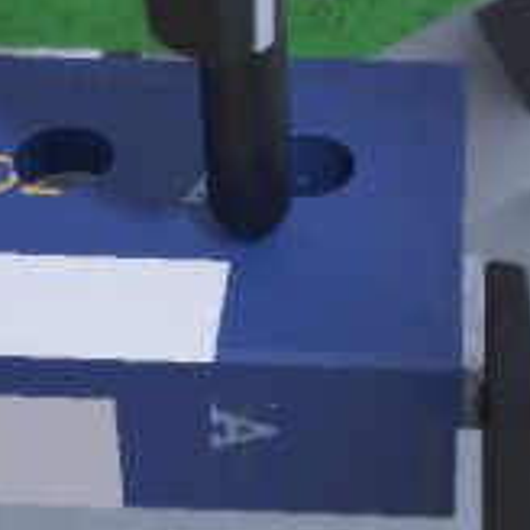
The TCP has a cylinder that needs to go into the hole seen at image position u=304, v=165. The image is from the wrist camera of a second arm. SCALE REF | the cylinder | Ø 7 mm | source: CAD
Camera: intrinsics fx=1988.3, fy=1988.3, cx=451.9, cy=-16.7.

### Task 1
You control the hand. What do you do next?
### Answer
Move the cylinder 0.5 cm right and 0.8 cm farther from the camera. Then guide it straight in.
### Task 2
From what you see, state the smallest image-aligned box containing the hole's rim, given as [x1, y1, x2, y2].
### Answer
[253, 134, 355, 197]
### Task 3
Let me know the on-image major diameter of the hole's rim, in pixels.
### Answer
102
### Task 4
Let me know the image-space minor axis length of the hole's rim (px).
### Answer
62
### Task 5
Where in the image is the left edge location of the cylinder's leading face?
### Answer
(231, 228)
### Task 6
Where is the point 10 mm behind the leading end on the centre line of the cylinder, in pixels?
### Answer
(246, 130)
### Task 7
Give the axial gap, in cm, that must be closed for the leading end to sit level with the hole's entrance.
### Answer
0.0 cm
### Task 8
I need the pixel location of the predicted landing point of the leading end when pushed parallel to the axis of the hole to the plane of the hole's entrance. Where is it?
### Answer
(251, 228)
